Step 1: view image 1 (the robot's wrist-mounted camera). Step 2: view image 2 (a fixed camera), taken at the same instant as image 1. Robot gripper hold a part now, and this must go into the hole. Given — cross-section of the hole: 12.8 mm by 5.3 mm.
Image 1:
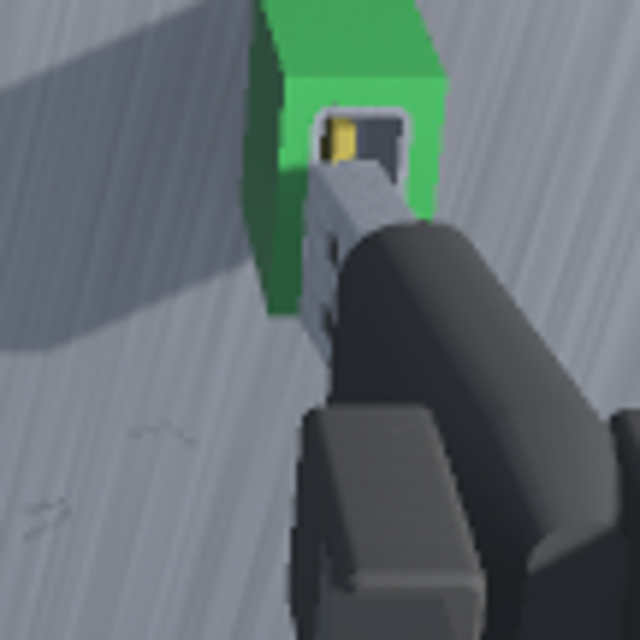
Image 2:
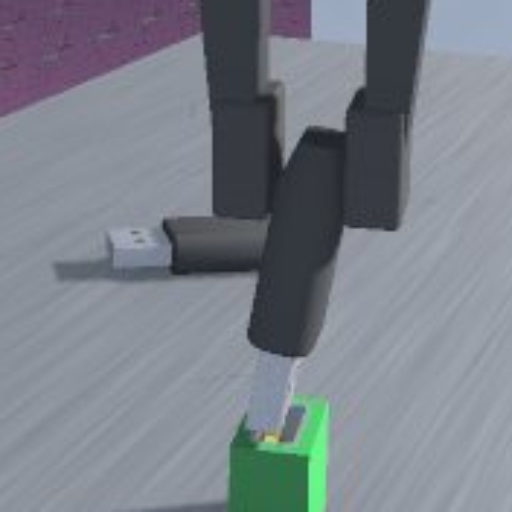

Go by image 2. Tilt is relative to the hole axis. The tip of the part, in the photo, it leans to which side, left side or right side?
left

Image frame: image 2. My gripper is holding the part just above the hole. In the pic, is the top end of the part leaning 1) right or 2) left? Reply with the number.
1

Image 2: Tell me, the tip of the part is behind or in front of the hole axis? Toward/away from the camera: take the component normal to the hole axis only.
In front

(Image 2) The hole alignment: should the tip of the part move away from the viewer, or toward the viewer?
Away

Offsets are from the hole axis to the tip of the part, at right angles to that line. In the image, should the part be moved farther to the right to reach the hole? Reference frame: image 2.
Yes

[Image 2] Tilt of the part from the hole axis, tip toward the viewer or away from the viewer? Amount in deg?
1.3° away
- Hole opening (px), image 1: [355, 199]
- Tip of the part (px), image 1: [336, 239]
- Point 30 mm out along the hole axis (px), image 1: [440, 459]
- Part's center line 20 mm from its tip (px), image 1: [442, 405]
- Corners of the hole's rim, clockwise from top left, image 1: [323, 113], [403, 114], [387, 283], [309, 282]
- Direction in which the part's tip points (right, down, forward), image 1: [-0.17, -0.39, 0.91]
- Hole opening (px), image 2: [280, 423]
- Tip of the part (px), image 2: [268, 415]
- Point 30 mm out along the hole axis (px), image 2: [286, 209]
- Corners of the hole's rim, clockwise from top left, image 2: [269, 402], [307, 406], [292, 444], [253, 440]
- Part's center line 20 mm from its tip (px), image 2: [296, 277]
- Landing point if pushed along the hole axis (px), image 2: [267, 428]
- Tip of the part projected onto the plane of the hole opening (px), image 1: [332, 226]
